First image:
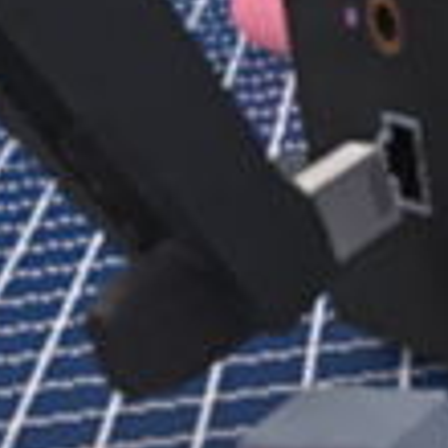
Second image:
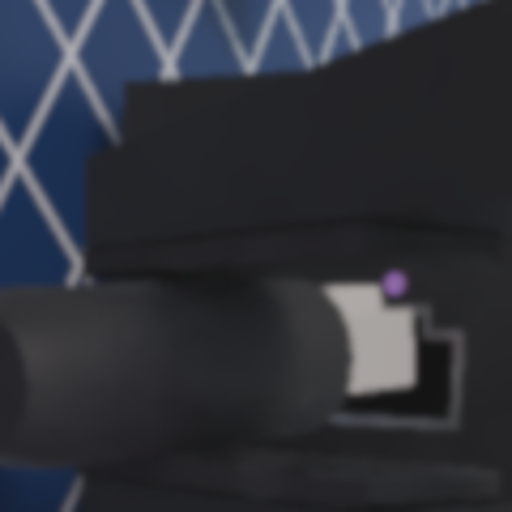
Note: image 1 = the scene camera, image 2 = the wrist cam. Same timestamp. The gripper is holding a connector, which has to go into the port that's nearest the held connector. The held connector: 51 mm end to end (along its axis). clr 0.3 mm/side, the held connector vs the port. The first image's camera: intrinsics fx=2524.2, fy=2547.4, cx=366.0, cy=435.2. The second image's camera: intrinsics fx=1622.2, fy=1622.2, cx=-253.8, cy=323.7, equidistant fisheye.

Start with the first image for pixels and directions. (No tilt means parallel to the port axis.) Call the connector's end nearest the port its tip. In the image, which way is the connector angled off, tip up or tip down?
Tip up

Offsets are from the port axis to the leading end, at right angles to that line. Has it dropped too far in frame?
Yes

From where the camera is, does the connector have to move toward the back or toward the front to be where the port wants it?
front

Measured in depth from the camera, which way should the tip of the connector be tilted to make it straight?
Toward the camera

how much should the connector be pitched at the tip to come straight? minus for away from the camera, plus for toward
+3.6°
